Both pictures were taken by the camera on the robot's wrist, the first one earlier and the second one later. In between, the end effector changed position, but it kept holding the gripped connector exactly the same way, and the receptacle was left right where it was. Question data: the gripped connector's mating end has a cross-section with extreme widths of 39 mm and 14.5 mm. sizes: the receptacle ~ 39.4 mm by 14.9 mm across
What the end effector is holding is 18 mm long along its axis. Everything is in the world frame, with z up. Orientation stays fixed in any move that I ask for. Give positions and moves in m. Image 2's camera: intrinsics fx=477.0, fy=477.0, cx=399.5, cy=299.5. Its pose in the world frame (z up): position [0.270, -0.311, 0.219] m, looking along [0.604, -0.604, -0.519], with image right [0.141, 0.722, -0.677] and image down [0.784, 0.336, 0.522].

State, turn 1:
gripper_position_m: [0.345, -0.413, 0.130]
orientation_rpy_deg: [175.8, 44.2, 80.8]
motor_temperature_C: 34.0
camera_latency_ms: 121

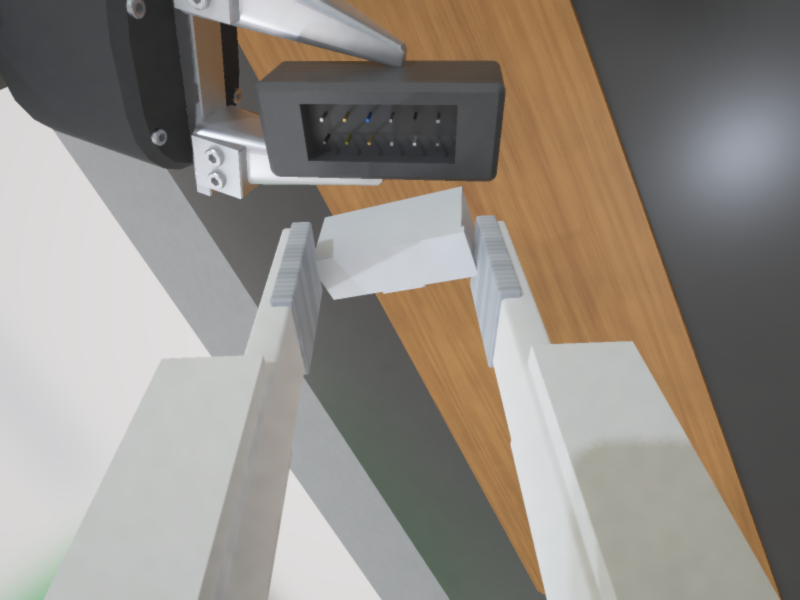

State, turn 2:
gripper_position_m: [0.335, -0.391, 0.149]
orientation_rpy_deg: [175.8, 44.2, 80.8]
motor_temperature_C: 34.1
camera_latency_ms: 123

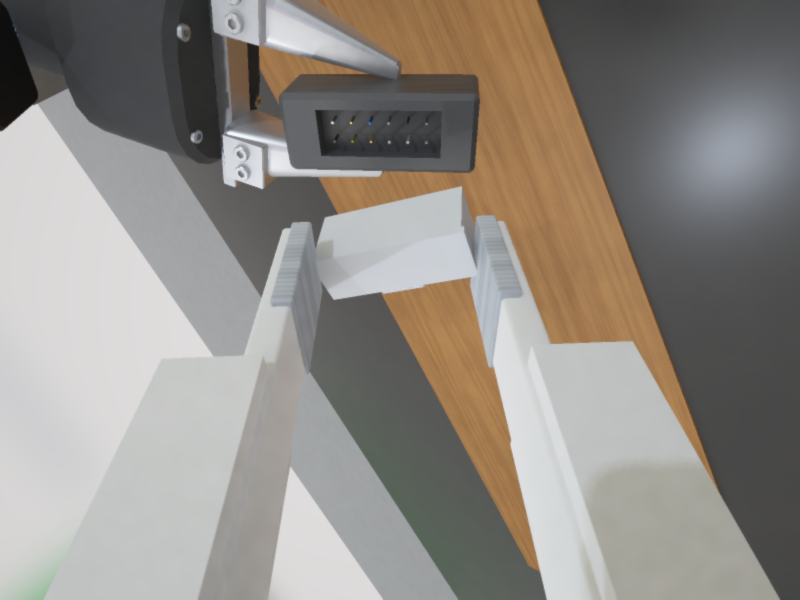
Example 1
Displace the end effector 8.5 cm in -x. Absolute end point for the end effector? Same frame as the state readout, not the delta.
[0.250, -0.391, 0.149]
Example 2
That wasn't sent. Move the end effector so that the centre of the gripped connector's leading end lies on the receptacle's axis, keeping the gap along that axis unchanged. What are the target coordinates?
[0.322, -0.398, 0.154]
